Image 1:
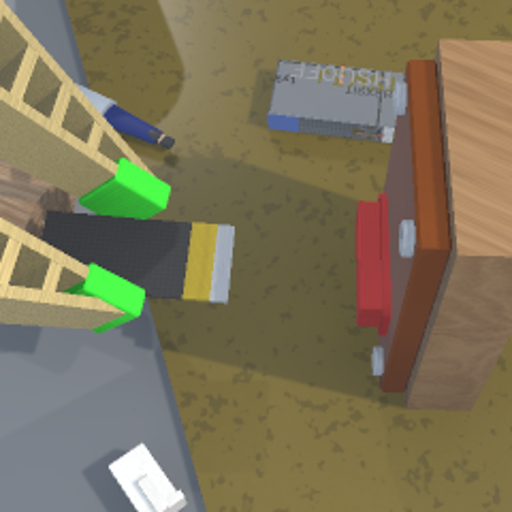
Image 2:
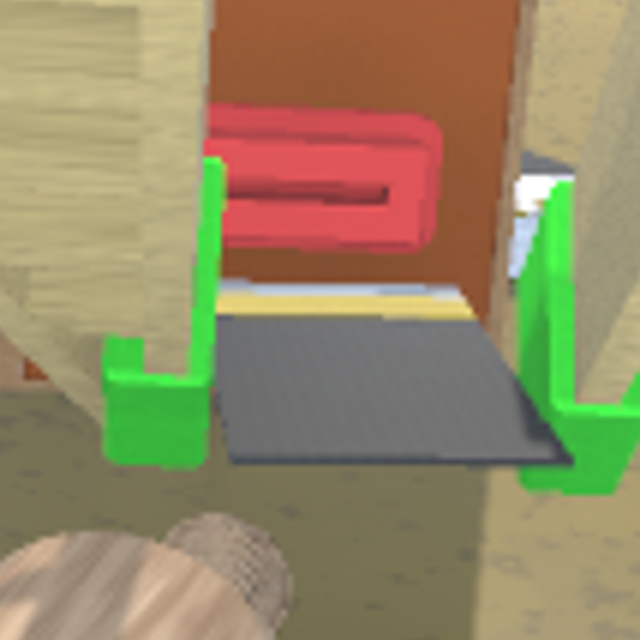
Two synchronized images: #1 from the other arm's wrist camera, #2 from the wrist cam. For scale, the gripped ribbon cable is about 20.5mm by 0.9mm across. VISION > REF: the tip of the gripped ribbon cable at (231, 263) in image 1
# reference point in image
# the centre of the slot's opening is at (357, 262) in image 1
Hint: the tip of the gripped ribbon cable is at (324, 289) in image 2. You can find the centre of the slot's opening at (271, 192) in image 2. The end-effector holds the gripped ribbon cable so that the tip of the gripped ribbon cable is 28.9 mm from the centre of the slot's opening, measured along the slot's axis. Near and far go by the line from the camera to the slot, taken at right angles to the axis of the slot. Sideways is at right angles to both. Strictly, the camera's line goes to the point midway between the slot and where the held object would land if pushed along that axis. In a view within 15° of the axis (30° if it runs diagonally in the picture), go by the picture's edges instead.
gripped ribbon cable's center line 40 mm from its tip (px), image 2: (394, 442)
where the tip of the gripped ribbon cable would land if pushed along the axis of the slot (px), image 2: (283, 195)
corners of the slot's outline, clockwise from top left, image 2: (153, 177), (389, 187), (387, 207), (152, 197)
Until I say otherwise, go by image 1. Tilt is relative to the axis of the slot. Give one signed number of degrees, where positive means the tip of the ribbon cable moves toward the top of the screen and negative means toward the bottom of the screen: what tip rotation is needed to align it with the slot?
3
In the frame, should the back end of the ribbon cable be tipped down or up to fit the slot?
down
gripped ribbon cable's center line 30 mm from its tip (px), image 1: (99, 252)
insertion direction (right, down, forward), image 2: [-0.11, -0.28, 0.95]
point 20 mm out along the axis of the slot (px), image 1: (270, 260)
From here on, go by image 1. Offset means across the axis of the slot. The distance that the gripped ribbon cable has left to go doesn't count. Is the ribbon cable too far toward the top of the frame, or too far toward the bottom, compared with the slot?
Too far toward the bottom
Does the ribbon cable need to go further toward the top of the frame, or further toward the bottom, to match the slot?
Further toward the top
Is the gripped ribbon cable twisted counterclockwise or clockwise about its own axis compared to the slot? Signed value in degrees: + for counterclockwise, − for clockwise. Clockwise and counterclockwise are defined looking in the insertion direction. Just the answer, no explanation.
2
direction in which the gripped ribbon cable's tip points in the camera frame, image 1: [1.00, 0.08, 0.05]
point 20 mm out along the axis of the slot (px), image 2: (297, 254)
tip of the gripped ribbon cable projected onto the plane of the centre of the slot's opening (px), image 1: (357, 267)
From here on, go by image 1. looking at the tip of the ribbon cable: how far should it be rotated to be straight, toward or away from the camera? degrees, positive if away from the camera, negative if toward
-2°
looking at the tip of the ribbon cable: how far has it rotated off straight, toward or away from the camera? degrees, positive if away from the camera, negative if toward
+2°
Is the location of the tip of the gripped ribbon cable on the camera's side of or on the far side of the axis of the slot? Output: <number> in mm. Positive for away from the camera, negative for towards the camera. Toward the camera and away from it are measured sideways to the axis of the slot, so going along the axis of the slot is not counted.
0
